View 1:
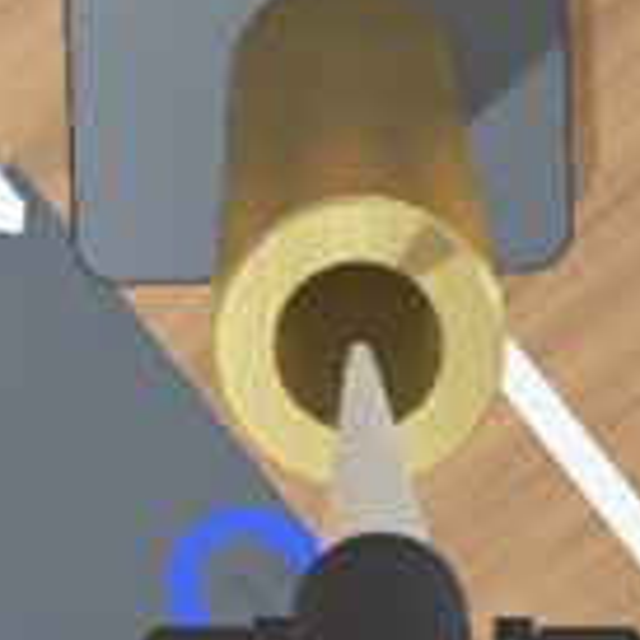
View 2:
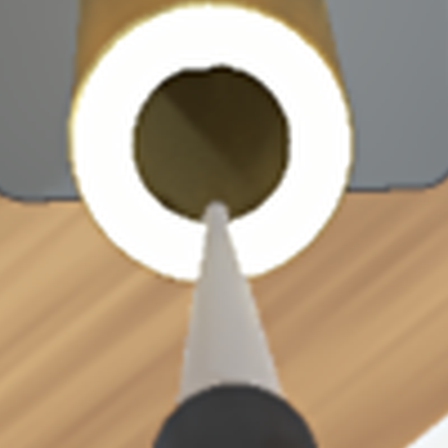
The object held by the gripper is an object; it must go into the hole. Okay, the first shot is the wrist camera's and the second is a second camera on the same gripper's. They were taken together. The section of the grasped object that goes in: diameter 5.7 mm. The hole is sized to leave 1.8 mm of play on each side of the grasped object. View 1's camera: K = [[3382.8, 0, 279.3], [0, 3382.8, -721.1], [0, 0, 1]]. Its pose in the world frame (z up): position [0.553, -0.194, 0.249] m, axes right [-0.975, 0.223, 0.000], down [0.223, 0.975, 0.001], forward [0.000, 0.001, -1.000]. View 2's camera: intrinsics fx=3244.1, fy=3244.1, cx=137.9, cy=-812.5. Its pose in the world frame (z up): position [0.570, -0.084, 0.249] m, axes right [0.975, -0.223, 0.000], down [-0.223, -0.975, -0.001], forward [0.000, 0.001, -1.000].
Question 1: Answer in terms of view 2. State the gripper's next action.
Move the object 1.8 mm toward the viewer. Then guide it straight in.
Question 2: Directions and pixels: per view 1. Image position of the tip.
(360, 354)
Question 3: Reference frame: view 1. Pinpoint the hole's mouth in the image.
(358, 346)
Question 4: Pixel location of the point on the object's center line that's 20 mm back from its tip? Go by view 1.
(370, 493)
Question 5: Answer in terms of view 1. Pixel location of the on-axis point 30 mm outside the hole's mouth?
(374, 558)
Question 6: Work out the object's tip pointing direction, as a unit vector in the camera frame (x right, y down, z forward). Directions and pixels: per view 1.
[0.00, 0.00, 1.00]
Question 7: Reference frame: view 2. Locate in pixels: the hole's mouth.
(211, 143)
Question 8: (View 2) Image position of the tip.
(215, 214)
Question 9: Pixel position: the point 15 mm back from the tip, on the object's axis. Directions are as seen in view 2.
(223, 310)
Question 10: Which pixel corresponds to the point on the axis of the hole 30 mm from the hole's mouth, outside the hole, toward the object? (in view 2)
(226, 332)
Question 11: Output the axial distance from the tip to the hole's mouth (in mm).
6.9
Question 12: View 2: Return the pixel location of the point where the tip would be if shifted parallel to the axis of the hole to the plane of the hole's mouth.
(212, 175)
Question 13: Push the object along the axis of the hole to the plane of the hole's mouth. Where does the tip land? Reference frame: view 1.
(357, 313)
